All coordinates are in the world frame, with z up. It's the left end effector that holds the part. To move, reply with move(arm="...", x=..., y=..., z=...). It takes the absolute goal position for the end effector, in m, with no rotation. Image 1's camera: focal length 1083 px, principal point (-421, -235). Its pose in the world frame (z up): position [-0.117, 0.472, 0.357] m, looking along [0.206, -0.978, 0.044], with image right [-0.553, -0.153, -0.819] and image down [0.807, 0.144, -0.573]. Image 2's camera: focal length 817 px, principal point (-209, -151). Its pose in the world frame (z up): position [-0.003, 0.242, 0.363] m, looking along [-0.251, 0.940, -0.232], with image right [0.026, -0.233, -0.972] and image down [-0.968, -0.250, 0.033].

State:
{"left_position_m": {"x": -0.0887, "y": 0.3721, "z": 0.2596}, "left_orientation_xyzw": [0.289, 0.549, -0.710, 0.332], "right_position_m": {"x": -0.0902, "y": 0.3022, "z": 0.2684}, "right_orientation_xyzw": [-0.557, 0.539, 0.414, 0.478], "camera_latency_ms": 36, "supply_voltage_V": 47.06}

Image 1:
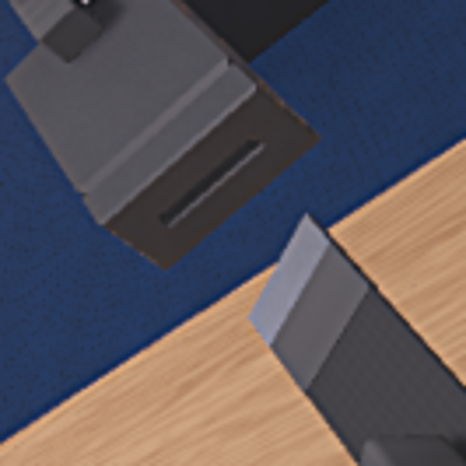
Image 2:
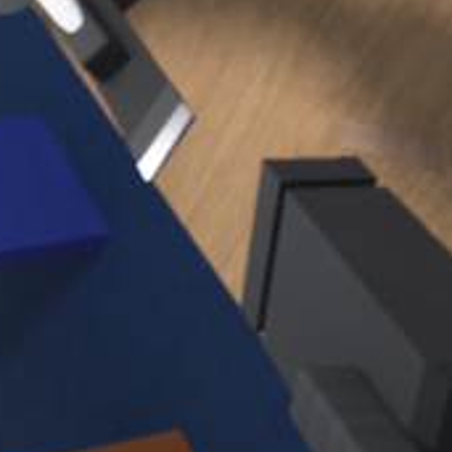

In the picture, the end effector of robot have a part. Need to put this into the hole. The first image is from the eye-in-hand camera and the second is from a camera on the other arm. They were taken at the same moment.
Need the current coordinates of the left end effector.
{"x": -0.0887, "y": 0.3721, "z": 0.2596}
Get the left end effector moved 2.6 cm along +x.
move(arm="left", x=-0.0627, y=0.3721, z=0.2596)
